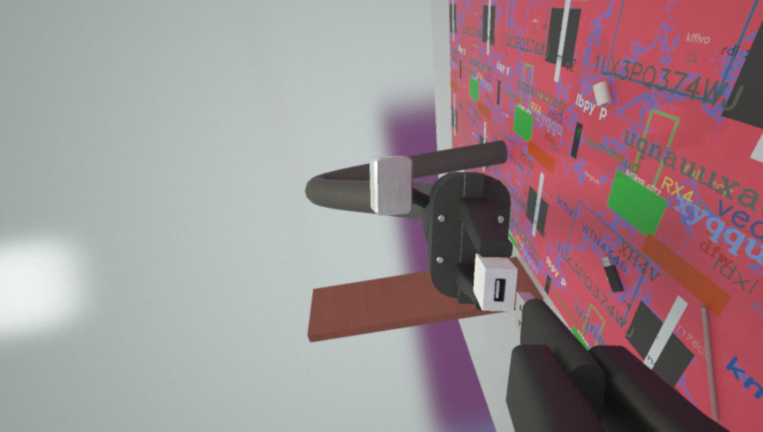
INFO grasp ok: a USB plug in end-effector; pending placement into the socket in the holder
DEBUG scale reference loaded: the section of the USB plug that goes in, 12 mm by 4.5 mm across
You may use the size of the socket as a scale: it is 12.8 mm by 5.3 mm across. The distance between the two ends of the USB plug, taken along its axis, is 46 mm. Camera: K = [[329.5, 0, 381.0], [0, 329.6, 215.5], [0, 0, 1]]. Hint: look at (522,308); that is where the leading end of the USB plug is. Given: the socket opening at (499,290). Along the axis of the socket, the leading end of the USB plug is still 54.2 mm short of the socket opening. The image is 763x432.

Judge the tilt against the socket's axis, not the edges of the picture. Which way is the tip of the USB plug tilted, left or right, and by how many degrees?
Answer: Right, 3 degrees

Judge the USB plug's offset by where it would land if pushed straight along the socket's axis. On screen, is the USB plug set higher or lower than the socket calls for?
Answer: higher

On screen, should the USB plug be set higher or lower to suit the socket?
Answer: lower

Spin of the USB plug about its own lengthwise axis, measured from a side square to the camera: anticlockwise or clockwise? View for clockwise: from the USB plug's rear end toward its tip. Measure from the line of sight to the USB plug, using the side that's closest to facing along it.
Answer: Clockwise

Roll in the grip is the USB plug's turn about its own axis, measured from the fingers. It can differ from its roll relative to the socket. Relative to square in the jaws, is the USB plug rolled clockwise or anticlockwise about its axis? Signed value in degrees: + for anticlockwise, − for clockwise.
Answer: 0

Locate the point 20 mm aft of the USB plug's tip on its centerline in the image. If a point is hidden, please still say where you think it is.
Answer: (542,338)

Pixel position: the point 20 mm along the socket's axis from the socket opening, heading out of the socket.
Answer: (511,309)

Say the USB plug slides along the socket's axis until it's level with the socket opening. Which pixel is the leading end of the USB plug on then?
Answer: (485,256)

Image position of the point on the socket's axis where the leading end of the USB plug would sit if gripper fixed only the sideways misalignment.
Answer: (541,356)
